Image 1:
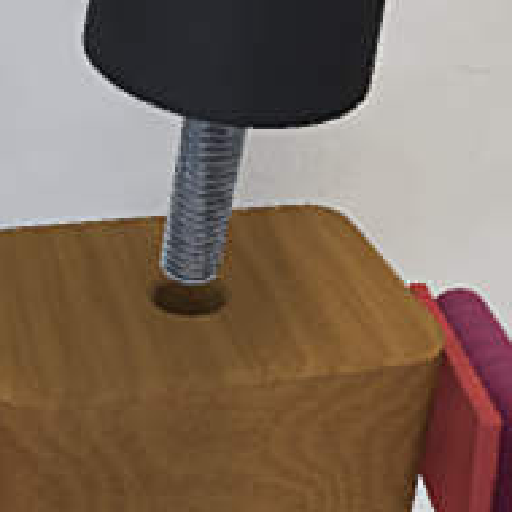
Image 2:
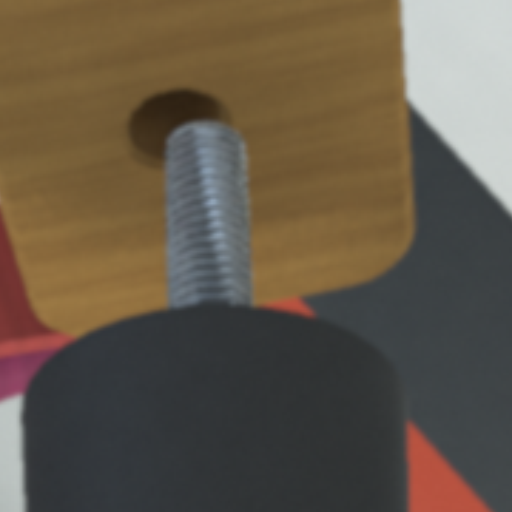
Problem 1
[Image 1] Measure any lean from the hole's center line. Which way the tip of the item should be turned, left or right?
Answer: It should be turned to the right.
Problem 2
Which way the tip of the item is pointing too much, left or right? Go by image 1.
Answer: It points too much to the left.
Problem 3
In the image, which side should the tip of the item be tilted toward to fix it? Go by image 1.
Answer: Right
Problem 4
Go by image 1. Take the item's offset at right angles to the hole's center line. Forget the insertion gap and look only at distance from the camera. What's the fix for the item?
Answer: Move it toward the camera.
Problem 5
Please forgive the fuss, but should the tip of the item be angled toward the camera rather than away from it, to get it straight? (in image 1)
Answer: Yes
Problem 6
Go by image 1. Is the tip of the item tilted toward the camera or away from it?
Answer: away
